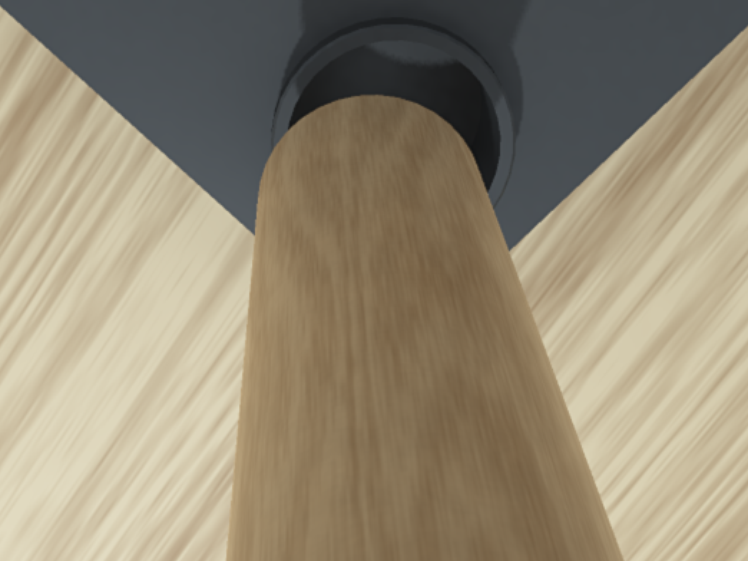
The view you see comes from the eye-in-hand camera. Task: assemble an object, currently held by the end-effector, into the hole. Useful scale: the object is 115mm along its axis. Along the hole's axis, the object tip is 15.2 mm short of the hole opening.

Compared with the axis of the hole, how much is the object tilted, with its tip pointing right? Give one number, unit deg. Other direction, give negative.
0
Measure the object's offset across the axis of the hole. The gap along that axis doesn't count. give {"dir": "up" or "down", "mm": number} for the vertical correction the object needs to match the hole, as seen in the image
{"dir": "up", "mm": 3.0}
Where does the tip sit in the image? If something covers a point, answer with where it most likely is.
[369, 200]
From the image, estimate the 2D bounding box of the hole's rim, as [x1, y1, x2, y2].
[286, 41, 499, 248]
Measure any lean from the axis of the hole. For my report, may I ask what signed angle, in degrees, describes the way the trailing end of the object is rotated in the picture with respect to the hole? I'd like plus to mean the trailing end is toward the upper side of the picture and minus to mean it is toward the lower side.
-2°
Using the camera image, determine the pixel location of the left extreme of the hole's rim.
[286, 146]
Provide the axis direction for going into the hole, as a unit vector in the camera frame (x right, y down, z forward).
[0.02, -0.35, 0.94]
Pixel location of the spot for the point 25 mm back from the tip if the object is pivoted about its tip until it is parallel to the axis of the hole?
[377, 263]
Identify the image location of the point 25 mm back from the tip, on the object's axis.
[379, 271]
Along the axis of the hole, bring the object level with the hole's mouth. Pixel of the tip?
[365, 168]
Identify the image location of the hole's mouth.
[393, 147]
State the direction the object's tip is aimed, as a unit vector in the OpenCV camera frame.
[0.02, -0.38, 0.92]
